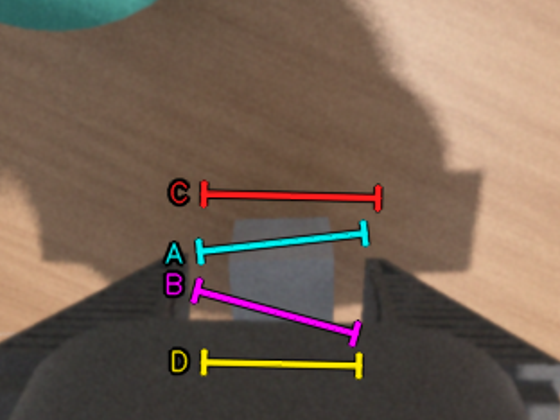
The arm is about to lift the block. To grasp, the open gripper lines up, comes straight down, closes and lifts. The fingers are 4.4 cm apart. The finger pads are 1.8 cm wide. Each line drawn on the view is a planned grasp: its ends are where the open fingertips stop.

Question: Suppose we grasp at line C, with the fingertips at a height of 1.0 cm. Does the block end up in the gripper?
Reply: No.
